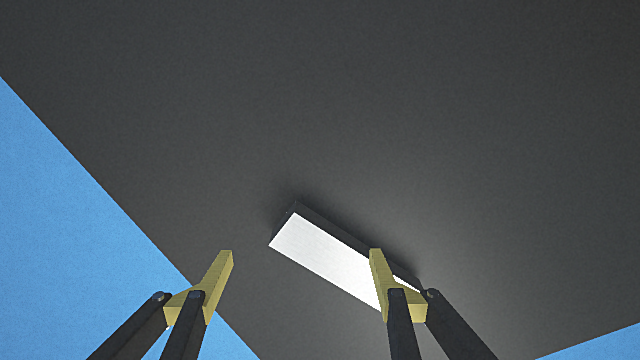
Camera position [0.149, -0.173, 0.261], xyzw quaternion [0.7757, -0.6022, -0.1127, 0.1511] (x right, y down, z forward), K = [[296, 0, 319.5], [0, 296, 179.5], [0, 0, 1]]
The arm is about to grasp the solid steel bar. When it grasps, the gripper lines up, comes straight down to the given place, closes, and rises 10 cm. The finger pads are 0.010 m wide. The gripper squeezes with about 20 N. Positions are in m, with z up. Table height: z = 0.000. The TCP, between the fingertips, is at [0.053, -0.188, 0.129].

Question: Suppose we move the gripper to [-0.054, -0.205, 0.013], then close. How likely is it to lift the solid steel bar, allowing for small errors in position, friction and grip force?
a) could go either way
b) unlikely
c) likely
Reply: b

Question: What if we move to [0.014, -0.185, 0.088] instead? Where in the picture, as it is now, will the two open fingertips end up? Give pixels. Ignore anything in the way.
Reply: [236, 265] and [338, 264]

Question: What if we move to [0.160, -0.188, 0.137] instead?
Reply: [267, 42] and [459, 40]

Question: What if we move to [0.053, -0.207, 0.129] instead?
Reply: [268, 265] and [403, 263]

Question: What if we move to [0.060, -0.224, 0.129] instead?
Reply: [300, 261] and [436, 259]

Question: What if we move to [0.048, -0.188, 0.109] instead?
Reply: [240, 244] and [361, 242]

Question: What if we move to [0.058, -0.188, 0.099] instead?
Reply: [246, 221] and [363, 220]

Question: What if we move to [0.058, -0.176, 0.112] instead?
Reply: [221, 227] and [347, 226]

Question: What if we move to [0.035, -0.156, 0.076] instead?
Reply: [204, 222] and [306, 221]
